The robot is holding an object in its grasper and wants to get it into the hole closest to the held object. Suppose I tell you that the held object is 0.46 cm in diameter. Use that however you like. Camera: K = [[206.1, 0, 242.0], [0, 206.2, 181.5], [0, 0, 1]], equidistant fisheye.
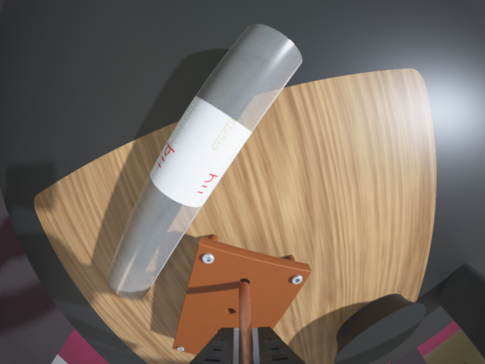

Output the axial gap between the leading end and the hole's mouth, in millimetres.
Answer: 1.1 mm
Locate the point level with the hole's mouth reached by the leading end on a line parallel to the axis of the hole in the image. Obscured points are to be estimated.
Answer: [243, 283]
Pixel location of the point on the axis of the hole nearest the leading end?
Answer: [244, 284]
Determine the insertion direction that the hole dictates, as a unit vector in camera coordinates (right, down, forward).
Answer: [0.00, -0.25, 0.97]
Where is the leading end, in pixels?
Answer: [243, 285]
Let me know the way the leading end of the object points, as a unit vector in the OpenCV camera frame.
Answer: [-0.02, -0.25, 0.97]
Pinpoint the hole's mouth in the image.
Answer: [243, 282]
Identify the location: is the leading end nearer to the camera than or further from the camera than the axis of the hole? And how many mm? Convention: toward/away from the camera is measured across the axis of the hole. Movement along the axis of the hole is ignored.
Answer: further, 0.7 mm
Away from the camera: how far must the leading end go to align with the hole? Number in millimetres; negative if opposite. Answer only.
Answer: -0.7
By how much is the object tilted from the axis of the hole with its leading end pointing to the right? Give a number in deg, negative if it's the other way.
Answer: -1
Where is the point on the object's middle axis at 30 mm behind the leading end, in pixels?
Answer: [245, 340]
